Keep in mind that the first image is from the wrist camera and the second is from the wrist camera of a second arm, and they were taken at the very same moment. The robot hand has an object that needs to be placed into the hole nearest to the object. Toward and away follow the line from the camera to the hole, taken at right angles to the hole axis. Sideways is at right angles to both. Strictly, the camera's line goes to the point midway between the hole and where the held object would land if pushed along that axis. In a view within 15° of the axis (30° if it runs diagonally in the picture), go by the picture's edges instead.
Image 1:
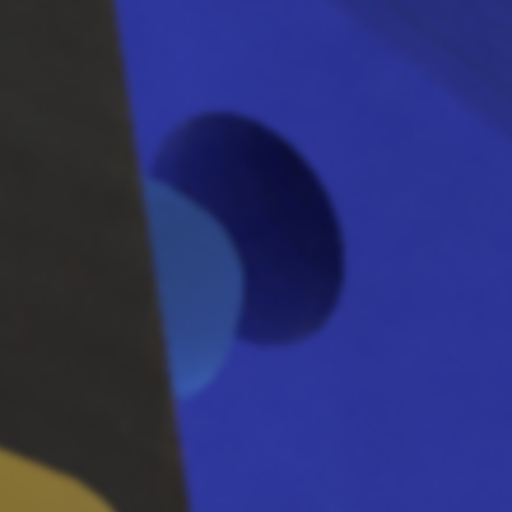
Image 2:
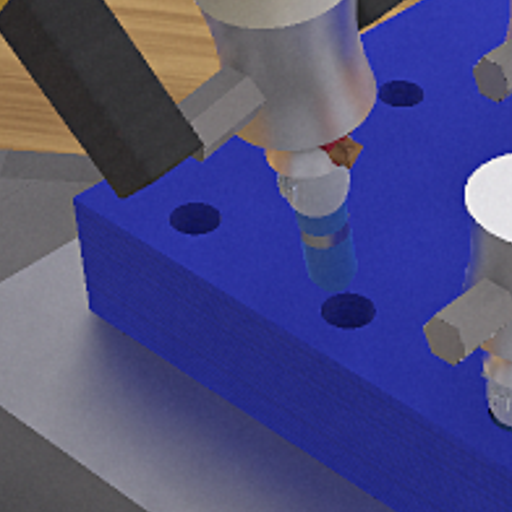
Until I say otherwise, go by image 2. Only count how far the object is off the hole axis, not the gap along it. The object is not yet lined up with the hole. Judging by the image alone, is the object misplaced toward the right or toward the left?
Toward the left
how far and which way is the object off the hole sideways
2.4 mm left
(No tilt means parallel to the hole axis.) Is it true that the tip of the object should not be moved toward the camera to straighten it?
No
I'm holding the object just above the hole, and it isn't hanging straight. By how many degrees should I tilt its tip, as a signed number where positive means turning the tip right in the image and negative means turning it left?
-7.9°
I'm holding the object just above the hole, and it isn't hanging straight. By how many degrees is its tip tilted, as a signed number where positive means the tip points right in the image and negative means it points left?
7.9°
